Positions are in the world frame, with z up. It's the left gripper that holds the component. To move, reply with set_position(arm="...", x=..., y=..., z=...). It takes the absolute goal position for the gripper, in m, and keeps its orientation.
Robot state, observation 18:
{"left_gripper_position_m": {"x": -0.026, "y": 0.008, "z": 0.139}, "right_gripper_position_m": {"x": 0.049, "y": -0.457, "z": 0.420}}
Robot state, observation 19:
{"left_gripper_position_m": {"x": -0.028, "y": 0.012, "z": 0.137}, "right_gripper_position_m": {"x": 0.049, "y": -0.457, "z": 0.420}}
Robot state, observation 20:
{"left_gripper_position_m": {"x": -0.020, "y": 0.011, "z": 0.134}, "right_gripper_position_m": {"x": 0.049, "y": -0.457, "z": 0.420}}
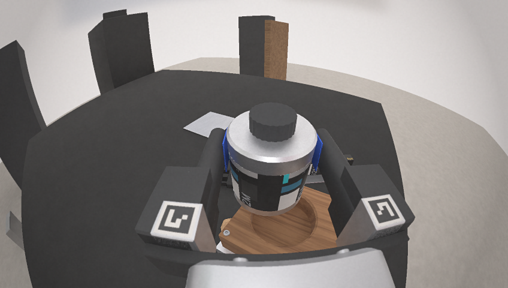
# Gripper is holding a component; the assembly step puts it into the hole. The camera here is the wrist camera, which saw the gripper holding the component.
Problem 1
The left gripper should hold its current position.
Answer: set_position(arm="left", x=-0.020, y=0.011, z=0.134)
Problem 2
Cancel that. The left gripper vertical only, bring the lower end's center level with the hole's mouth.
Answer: set_position(arm="left", x=-0.020, y=0.011, z=0.109)
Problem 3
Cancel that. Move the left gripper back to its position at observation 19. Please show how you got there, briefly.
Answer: Now at {"x": -0.020, "y": 0.011, "z": 0.134}
Move by {"x": -0.008, "y": 0.001, "z": 0.003}
x: -0.020 - 0.008 = -0.028
y: 0.011 + 0.001 = 0.012
z: 0.134 + 0.003 = 0.137
Final answer: set_position(arm="left", x=-0.028, y=0.012, z=0.137)
